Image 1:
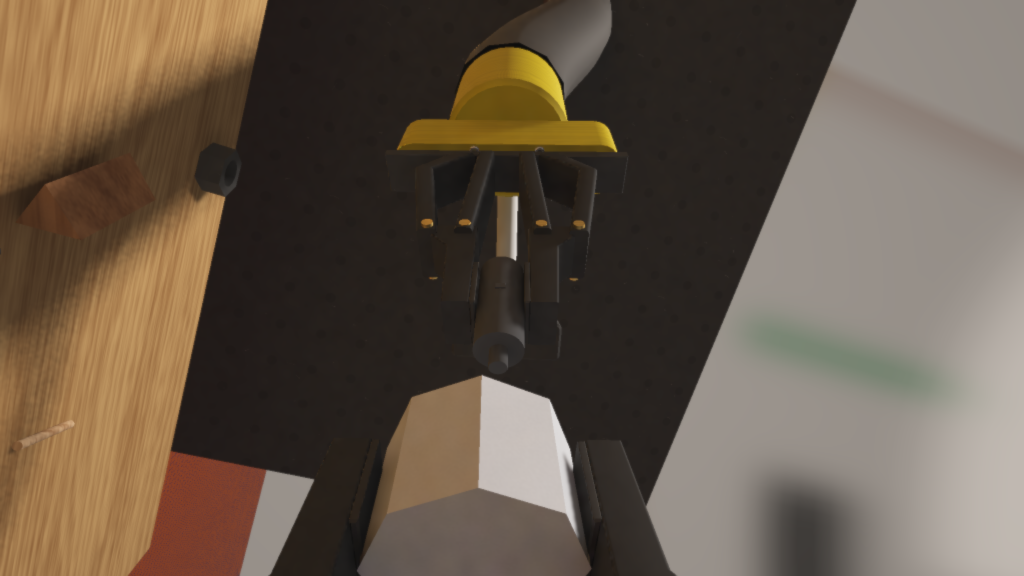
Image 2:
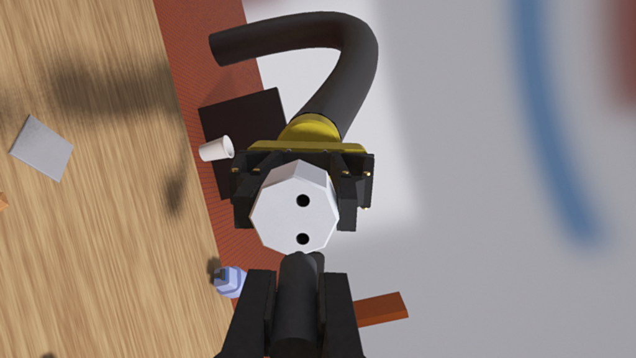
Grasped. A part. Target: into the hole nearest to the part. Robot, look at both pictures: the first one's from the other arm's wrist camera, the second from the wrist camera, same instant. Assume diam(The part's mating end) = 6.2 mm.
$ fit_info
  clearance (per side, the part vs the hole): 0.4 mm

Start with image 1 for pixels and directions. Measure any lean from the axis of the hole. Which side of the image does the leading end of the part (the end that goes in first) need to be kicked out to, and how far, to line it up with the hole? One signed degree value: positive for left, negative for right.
-3°
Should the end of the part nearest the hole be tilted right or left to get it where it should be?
right
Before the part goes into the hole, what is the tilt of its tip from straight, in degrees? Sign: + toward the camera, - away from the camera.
-11°
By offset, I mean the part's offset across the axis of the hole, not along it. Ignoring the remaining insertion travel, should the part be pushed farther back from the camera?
No.
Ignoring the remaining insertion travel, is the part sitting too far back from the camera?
Yes.
